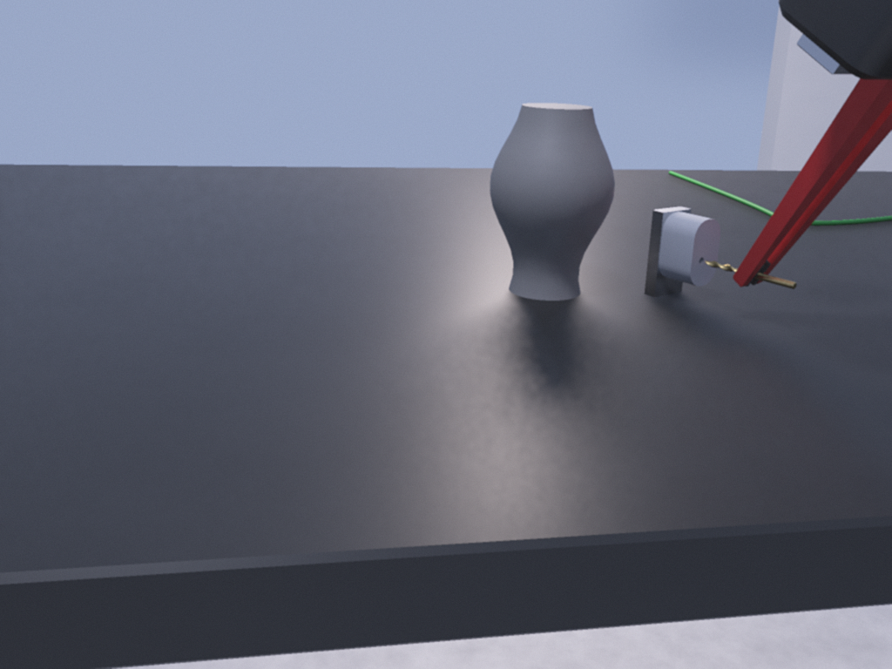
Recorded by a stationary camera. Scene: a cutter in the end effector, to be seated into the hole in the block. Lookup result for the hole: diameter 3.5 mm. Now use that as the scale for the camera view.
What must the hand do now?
It's lined up and straight, so push it straight in.
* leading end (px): x=706, y=262
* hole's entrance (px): x=701, y=260
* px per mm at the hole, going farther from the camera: 1.3
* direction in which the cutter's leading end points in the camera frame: [-0.58, -0.27, 0.77]
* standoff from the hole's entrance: 3 mm
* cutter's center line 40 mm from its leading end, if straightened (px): x=776, y=280
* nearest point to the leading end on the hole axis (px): x=706, y=262
